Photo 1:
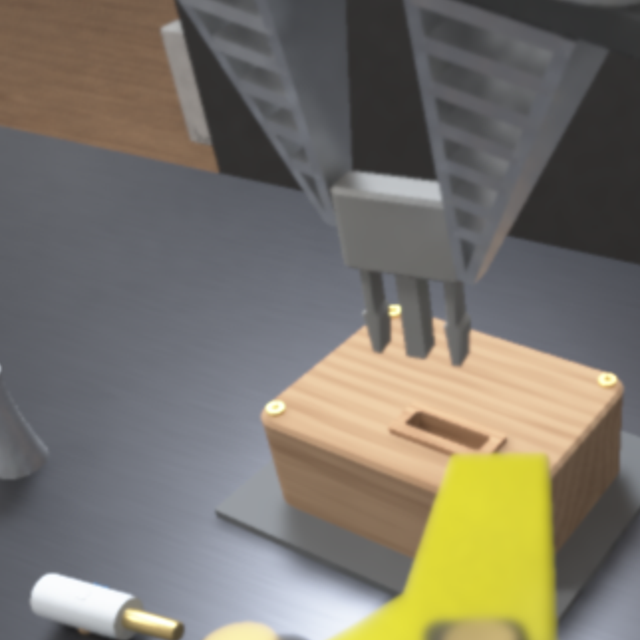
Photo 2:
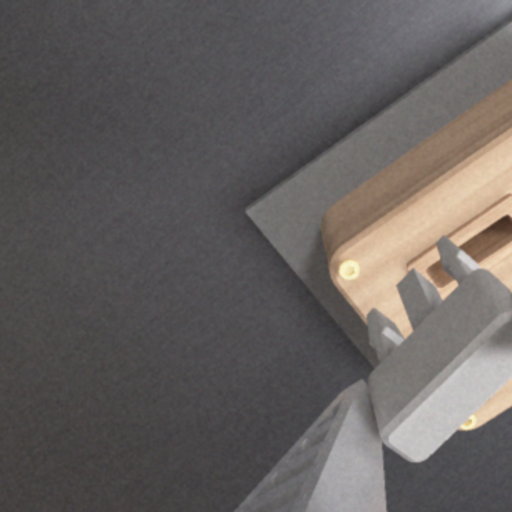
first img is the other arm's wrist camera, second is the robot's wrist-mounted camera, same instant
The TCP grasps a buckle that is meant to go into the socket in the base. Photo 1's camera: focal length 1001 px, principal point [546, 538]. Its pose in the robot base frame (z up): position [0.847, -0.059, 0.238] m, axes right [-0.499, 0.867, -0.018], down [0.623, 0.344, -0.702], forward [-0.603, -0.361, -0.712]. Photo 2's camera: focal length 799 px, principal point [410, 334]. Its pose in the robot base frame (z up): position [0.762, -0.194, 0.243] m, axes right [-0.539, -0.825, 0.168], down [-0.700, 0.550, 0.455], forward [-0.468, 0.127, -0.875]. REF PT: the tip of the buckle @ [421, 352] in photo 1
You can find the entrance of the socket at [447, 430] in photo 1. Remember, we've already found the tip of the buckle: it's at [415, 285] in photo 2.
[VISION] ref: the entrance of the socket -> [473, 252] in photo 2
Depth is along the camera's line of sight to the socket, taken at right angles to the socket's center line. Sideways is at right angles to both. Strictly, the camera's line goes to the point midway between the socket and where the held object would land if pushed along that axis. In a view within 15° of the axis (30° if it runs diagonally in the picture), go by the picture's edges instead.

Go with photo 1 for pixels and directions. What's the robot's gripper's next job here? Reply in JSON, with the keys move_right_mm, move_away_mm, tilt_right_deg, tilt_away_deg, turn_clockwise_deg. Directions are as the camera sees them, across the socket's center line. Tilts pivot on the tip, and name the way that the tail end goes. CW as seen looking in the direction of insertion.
{"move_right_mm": 4.1, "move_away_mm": 24.8, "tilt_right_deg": 0, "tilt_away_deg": 0, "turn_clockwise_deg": 13}
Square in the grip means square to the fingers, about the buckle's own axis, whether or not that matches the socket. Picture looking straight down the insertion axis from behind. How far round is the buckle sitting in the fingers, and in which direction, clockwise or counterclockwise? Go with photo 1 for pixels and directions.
12° counterclockwise
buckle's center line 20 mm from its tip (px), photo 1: [411, 274]
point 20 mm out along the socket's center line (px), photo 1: [440, 370]
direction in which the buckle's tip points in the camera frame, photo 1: [0.02, 0.70, 0.71]
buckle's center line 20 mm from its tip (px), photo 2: [436, 332]
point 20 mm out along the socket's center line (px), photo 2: [494, 284]
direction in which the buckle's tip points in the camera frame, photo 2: [-0.17, -0.45, 0.87]
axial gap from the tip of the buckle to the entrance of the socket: 43.3 mm
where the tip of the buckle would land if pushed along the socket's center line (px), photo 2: [383, 211]
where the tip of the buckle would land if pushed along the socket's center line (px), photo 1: [439, 492]
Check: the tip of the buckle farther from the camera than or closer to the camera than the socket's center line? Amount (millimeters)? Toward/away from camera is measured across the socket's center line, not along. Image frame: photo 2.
20.7 mm closer
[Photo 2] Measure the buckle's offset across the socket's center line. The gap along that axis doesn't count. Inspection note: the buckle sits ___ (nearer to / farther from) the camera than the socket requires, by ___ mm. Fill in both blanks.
Nearer to, 20.7 mm
